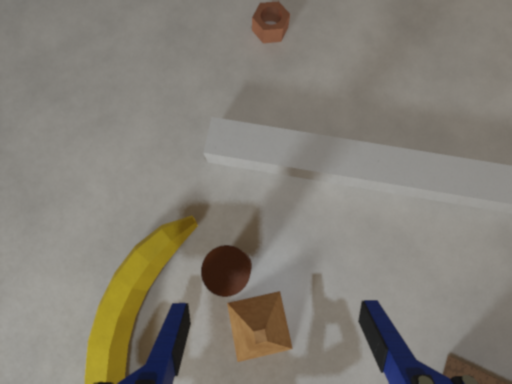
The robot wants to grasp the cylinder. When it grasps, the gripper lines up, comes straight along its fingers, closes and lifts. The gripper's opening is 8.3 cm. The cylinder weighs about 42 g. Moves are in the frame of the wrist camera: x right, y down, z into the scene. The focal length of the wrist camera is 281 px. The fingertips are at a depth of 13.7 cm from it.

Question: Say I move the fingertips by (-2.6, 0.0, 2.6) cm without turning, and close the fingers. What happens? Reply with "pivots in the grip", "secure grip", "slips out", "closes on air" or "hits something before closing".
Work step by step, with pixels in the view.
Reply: Open fingertips: (155, 294) and (297, 292)
Their height above the table: 6.7 cm
Way in: clear.
The fingers overlap it by 0.8 cm from their tips.
They meet a corner or a slope.
That's too steep for friction to hold.
Answer: slips out

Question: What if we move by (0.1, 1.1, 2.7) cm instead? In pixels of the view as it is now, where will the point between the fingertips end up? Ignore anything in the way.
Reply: (274, 310)

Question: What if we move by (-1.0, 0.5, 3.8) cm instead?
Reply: (255, 294)

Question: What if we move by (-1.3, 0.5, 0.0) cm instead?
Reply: (247, 322)

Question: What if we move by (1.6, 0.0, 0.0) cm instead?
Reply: (307, 312)
